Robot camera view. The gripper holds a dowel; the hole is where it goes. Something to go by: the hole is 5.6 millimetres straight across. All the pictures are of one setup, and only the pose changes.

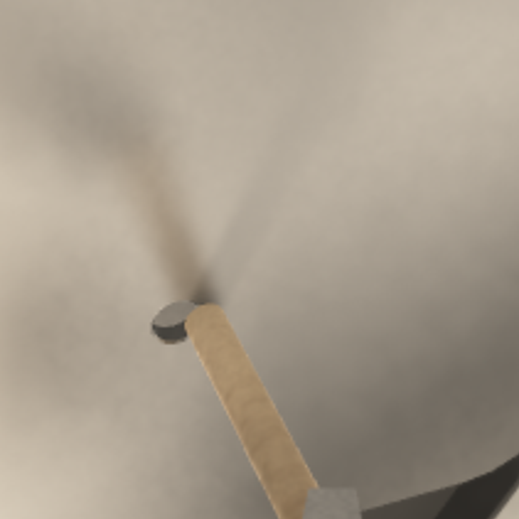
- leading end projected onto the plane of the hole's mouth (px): (202, 314)
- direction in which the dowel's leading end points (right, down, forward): [-0.41, -0.48, 0.78]

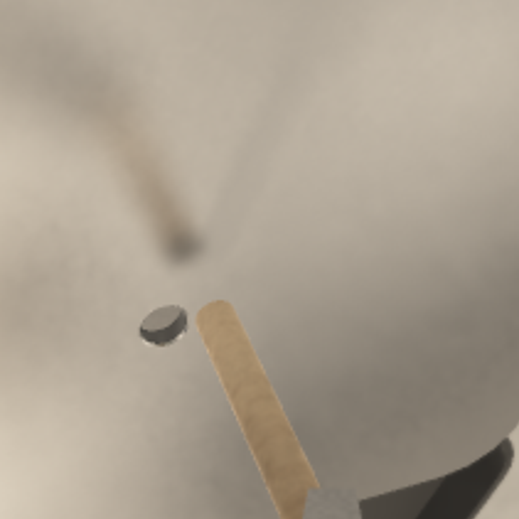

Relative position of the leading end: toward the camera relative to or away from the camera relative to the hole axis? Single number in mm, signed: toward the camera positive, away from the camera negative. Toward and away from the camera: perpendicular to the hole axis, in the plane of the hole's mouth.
4.1
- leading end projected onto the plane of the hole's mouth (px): (198, 281)
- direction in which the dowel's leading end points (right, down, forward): [-0.37, -0.48, 0.79]

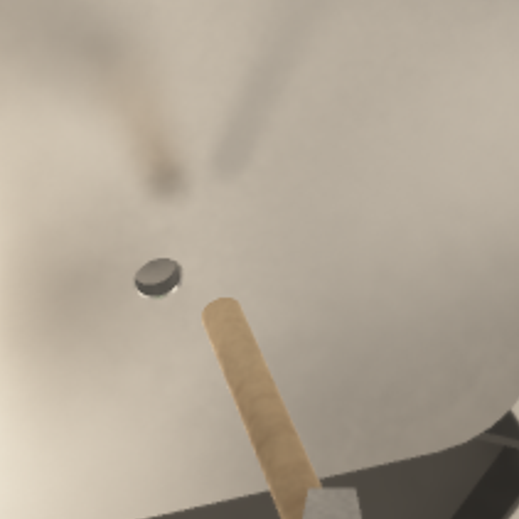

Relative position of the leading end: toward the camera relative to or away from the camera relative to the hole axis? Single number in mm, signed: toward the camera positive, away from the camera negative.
3.1
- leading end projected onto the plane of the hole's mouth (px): (192, 244)
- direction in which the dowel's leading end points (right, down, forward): [-0.35, -0.49, 0.79]
